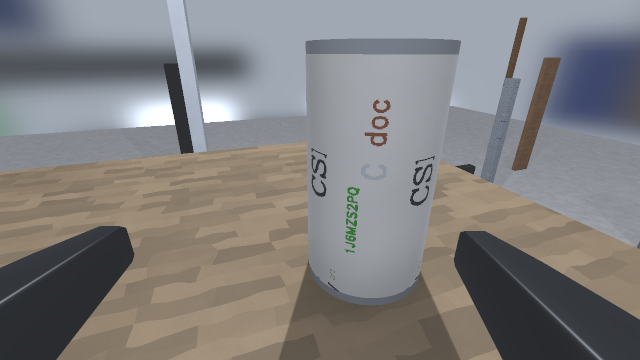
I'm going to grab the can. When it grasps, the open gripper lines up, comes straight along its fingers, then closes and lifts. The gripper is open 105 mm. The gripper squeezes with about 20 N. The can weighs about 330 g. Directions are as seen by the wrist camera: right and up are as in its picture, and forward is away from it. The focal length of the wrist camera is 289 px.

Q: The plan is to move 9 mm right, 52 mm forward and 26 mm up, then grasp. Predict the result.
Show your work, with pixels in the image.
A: Open fingertips: (215, 168) and (425, 170)
Their height above the table: 64 mm
Way in: a finger hits the can at (432, 189).
Answer: A finger hits the can on the way in.

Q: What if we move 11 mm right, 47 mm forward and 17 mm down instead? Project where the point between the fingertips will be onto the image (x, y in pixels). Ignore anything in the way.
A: (325, 256)

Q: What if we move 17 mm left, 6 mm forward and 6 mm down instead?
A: (243, 259)

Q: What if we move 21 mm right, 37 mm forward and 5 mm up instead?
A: (345, 214)

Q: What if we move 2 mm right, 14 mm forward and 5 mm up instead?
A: (300, 223)

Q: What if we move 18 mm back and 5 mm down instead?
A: (285, 277)

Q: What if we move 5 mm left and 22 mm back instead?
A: (264, 264)

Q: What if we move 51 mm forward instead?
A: (302, 221)

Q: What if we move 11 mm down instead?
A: (292, 279)
